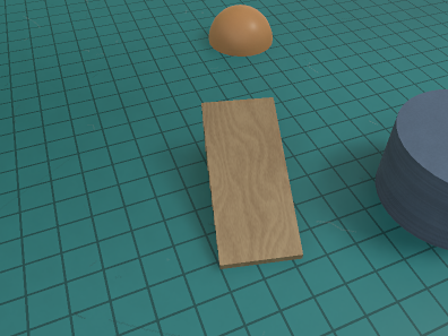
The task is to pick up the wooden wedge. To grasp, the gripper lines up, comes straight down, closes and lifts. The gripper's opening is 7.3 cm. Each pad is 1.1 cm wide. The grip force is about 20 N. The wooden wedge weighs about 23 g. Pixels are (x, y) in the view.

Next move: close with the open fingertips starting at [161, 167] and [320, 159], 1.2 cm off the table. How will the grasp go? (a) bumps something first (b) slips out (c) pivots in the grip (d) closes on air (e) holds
e
